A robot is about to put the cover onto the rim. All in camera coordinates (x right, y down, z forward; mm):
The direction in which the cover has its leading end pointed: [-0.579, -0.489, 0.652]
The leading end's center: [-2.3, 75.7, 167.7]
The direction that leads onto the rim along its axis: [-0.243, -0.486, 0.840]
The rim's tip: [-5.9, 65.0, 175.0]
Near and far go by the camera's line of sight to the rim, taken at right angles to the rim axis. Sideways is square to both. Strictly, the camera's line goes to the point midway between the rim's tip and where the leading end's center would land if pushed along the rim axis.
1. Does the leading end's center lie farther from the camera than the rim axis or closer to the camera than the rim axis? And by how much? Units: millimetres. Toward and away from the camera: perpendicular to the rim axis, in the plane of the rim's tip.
farther, 5.7 mm
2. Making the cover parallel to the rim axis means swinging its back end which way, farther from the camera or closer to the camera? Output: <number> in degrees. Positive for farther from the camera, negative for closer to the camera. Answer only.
-9
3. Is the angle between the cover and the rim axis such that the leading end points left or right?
left
